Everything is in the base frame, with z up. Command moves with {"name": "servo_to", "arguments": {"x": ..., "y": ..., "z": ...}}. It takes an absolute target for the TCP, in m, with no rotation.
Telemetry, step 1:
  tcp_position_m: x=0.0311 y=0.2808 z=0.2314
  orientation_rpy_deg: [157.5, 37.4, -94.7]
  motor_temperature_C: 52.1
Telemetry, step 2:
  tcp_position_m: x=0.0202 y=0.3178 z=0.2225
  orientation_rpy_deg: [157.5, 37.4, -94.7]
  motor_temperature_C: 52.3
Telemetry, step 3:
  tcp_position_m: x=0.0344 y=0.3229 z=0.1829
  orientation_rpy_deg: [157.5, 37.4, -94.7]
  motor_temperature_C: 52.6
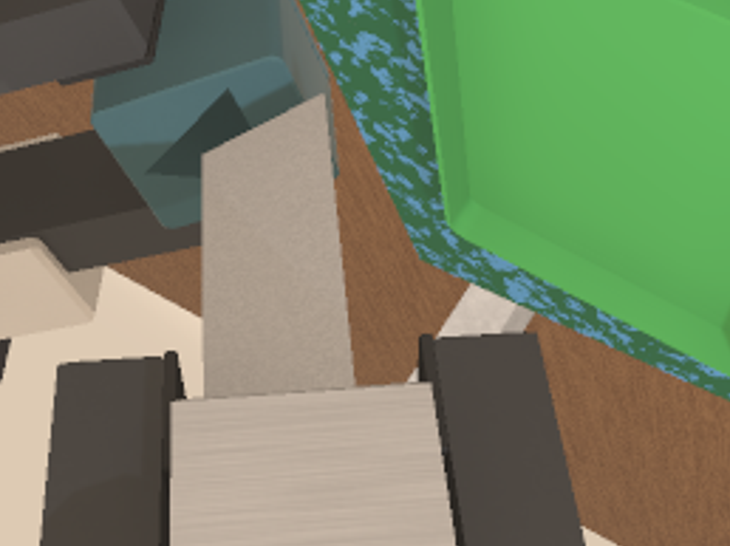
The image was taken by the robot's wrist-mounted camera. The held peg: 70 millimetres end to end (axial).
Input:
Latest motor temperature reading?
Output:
52.6 C

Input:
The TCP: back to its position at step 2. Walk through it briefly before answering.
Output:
Now at x=0.0344 y=0.3229 z=0.1829
Move by x=-0.0142 y=-0.0051 z=0.0396
x: 0.0344 - 0.0142 = 0.0202
y: 0.3229 - 0.0051 = 0.3178
z: 0.1829 + 0.0396 = 0.2225
So: {"name": "servo_to", "arguments": {"x": 0.0202, "y": 0.3178, "z": 0.2225}}

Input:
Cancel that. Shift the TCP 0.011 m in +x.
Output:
{"name": "servo_to", "arguments": {"x": 0.0454, "y": 0.3229, "z": 0.1829}}
